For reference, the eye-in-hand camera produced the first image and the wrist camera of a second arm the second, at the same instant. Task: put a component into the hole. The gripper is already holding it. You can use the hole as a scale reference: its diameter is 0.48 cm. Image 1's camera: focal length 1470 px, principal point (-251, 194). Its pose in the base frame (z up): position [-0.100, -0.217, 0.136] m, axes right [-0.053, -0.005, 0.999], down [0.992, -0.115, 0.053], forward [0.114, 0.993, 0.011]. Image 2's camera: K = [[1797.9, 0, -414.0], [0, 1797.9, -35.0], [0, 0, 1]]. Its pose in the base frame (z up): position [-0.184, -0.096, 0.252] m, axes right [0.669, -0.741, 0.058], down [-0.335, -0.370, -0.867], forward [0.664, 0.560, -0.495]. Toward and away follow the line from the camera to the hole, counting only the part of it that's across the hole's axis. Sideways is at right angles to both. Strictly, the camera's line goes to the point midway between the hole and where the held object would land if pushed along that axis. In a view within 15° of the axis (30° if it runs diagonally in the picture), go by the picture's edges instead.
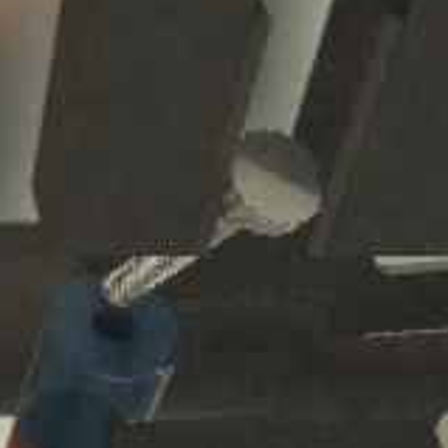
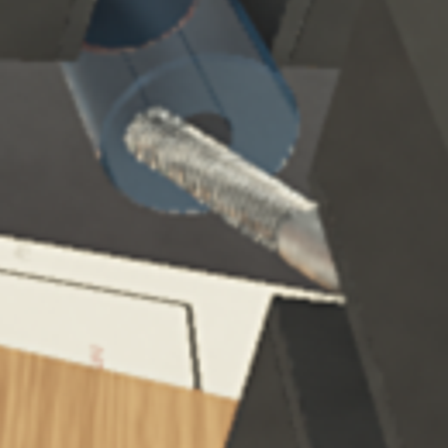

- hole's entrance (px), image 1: (114, 324)
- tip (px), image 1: (119, 289)
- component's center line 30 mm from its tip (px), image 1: (267, 183)
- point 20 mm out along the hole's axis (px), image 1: (158, 204)
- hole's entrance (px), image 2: (200, 139)
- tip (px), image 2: (148, 132)
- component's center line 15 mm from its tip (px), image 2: (283, 221)
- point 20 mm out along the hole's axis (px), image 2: (292, 324)
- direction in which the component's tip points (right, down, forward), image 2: [-0.31, -0.31, 0.90]
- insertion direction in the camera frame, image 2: [0.00, -0.51, 0.86]
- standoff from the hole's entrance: 1 mm
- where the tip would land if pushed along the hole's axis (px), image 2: (145, 126)
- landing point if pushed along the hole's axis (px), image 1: (117, 294)

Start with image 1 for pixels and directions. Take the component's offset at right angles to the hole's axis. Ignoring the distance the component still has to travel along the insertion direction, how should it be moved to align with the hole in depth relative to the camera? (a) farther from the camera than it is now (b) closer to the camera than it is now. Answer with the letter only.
b

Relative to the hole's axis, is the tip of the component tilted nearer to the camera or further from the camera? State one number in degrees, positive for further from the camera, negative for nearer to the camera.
+11.6

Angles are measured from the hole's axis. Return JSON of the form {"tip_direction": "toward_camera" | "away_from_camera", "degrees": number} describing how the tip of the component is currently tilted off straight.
{"tip_direction": "away_from_camera", "degrees": 11.6}

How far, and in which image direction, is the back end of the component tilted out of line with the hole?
17.9° to the right

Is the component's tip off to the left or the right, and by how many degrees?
The left, 17.9°
